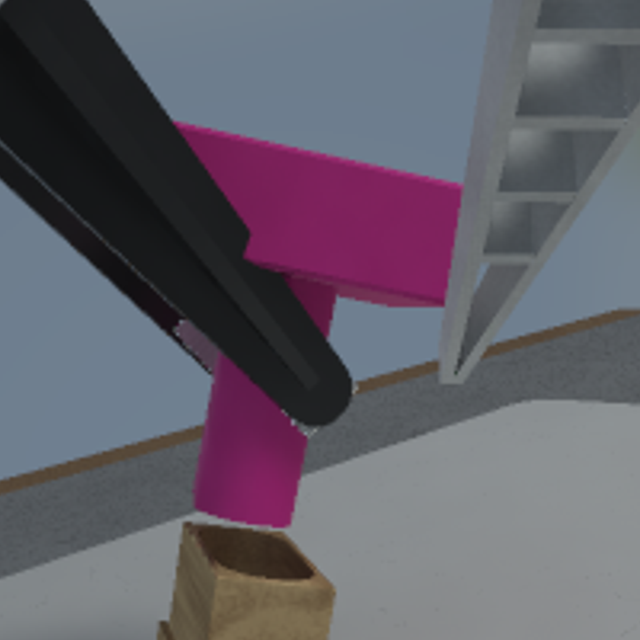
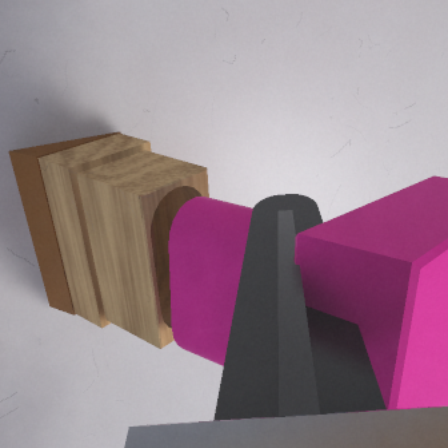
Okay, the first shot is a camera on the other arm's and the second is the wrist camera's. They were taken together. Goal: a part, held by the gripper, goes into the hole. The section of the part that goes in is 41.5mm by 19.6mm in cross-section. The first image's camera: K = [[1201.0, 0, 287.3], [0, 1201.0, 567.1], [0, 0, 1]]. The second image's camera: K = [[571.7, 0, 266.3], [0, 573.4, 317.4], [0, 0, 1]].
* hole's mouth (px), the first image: (254, 551)
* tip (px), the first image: (240, 506)
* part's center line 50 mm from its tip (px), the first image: (286, 262)
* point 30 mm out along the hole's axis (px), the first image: (276, 409)
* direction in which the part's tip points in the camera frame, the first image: [-0.19, 0.96, 0.19]
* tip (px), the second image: (196, 276)
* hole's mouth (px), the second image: (184, 261)
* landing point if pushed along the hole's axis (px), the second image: (172, 266)
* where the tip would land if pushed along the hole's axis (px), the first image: (233, 549)

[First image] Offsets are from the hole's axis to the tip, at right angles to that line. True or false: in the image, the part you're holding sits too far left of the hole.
True

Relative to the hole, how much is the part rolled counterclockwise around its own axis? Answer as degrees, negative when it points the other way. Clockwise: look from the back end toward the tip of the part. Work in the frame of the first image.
-8

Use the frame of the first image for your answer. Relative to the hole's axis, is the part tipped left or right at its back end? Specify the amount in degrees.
right, 2°

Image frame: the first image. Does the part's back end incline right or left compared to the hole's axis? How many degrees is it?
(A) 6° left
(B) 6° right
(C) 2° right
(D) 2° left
C

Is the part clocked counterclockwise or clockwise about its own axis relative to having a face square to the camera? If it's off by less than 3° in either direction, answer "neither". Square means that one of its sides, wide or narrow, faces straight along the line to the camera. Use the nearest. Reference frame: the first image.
counterclockwise

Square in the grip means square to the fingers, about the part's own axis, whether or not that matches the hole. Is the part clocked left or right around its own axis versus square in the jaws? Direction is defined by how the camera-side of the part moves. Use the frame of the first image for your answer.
left

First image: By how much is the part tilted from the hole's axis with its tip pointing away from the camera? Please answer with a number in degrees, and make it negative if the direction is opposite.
-3

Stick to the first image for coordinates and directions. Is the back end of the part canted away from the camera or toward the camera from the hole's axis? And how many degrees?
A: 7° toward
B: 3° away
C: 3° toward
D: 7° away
B

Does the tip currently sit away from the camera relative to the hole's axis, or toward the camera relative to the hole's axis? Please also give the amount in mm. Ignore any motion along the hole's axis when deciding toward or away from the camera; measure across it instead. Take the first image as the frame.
0 mm
